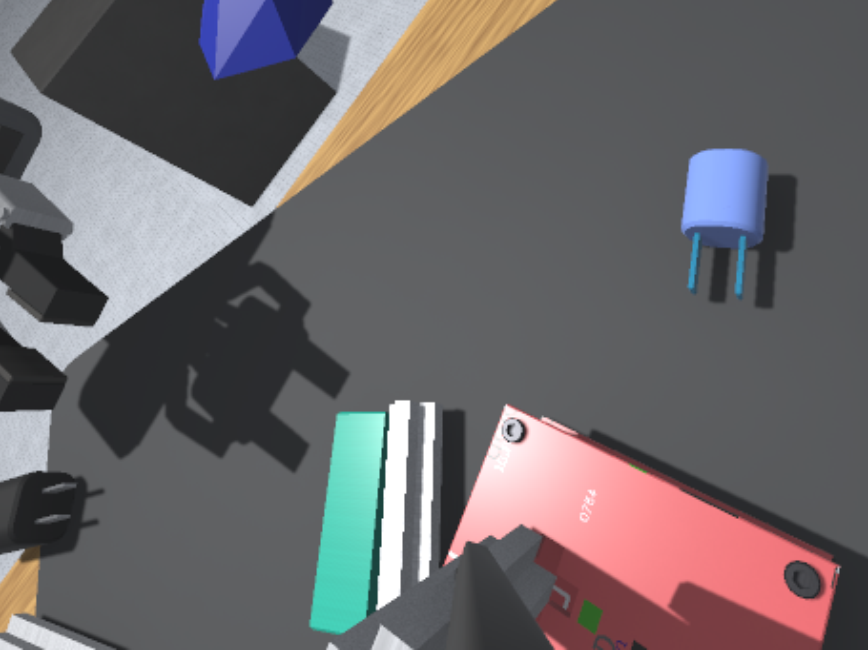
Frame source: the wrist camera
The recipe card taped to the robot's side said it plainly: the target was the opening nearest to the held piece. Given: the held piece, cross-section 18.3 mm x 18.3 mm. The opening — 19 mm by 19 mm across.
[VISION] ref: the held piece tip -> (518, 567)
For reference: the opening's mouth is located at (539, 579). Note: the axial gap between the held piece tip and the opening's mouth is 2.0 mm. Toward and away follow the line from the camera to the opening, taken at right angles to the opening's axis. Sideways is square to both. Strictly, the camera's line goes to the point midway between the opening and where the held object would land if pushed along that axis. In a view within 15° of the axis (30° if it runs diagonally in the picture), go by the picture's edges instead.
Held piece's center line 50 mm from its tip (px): (439, 642)
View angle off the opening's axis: 22°
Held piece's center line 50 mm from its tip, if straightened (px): (410, 587)
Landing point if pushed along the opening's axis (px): (521, 566)

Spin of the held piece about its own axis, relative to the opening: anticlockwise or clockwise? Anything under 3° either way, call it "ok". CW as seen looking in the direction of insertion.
ok

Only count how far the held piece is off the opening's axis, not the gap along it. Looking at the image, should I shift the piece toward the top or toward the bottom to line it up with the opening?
Shift it toward the bottom of the image.

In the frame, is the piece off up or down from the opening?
up

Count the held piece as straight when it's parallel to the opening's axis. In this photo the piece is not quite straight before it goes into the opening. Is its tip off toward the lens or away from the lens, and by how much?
Away from the lens, 5°

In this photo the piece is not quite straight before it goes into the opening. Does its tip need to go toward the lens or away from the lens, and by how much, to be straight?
Toward the lens, 5°

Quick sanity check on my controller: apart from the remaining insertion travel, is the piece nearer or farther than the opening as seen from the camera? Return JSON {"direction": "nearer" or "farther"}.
{"direction": "farther"}

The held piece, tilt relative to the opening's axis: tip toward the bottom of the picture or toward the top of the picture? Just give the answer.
Up

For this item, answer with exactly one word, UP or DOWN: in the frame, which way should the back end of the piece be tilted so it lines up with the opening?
UP
